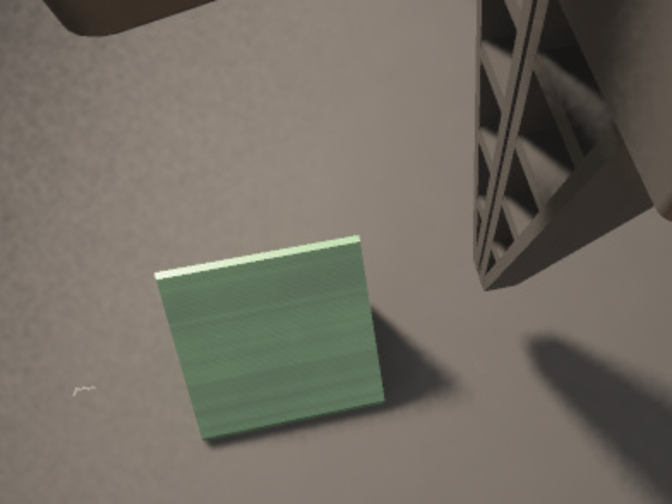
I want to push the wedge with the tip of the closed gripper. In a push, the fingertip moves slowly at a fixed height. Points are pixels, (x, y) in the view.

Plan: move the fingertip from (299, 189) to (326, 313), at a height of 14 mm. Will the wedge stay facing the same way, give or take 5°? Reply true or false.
false
